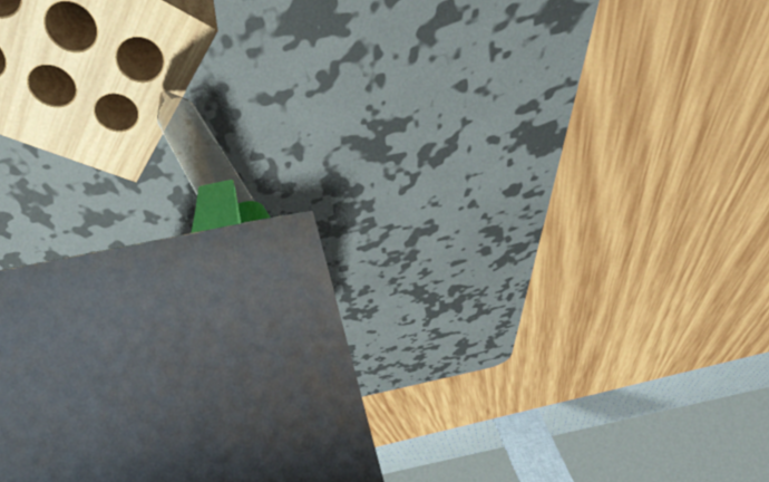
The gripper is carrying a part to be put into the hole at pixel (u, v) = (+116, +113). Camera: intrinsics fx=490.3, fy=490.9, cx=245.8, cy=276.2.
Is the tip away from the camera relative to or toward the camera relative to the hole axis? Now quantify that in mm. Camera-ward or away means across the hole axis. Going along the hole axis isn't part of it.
toward, 7.3 mm
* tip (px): [164, 95]
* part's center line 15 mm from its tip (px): [188, 136]
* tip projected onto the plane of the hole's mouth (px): [164, 90]
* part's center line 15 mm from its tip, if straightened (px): [164, 136]
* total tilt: 19°
